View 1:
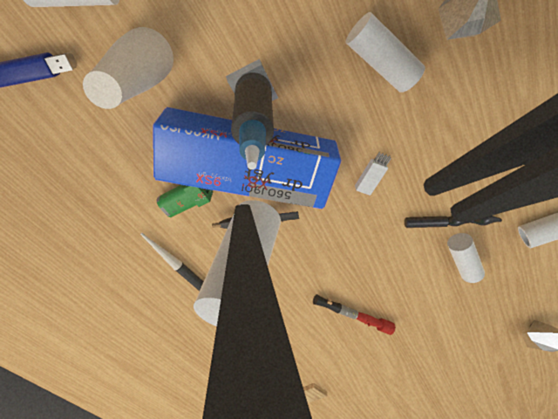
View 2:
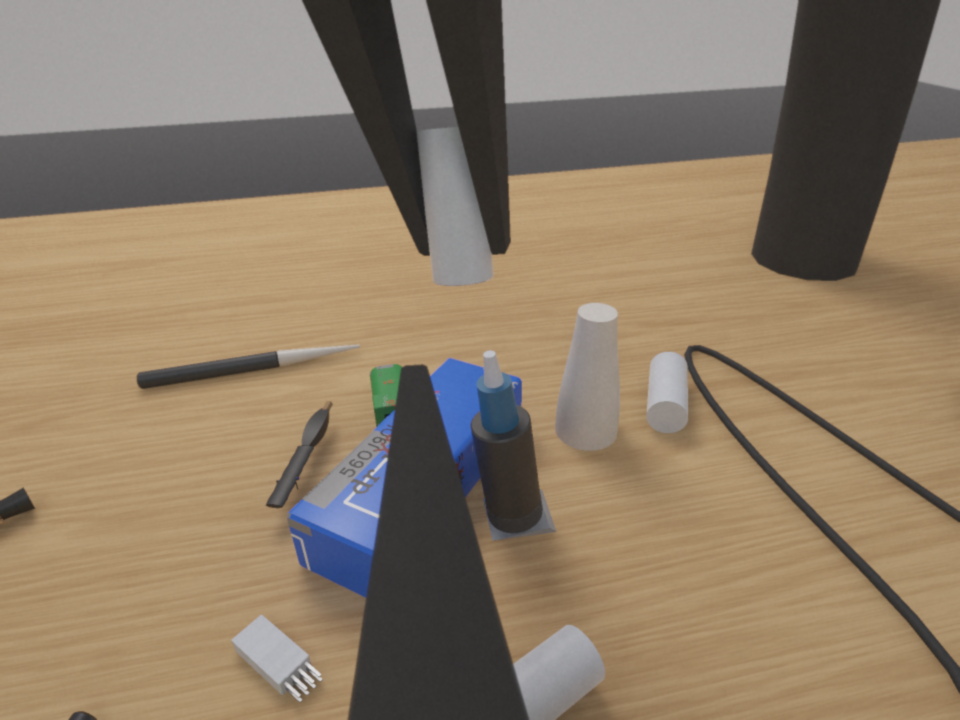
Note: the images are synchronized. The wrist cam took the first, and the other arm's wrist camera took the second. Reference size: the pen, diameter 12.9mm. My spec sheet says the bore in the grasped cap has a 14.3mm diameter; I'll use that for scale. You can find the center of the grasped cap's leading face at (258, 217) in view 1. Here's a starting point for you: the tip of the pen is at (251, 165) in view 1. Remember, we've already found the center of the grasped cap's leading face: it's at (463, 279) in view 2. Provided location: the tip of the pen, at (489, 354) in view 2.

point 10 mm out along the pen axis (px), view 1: (251, 180)
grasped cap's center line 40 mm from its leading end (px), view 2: (449, 132)
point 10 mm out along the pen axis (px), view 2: (484, 327)
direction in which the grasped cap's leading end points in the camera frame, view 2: [0.08, 0.94, 0.34]
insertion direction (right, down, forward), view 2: [0.14, 0.81, 0.57]
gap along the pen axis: 28 mm
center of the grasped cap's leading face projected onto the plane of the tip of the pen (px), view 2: (477, 358)
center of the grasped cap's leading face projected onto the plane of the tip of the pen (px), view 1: (258, 171)
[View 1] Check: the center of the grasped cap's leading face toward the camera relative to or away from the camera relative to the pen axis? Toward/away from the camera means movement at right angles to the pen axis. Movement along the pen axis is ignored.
away
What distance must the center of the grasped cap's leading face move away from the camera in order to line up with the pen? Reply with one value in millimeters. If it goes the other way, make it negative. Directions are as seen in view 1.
-3
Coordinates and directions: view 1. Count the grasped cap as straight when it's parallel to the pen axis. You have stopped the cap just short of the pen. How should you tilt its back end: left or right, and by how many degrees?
Right, 15°
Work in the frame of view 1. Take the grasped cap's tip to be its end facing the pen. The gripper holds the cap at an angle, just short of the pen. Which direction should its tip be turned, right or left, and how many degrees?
Left, 15 degrees
